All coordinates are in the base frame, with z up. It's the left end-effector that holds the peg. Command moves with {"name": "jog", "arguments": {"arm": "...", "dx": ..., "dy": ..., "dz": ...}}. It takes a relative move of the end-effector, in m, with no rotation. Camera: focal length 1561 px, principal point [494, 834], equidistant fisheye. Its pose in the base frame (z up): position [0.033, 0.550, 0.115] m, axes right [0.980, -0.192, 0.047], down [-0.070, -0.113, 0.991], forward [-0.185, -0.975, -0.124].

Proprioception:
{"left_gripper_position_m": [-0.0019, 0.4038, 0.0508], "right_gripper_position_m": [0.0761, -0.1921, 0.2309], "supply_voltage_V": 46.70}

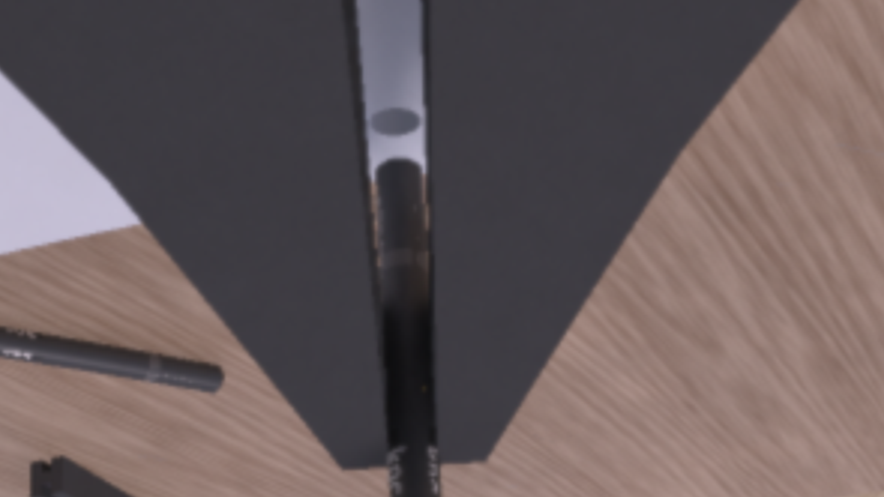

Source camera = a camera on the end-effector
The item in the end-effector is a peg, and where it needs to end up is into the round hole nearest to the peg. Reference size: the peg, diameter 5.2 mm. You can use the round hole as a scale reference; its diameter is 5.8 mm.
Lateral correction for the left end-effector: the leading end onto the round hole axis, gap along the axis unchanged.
{"name": "jog", "arguments": {"arm": "left", "dx": -0.0004, "dy": -0.0006, "dz": 0.0000}}

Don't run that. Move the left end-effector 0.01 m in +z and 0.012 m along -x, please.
{"name": "jog", "arguments": {"arm": "left", "dx": -0.0120, "dy": 0.0000, "dz": 0.0100}}
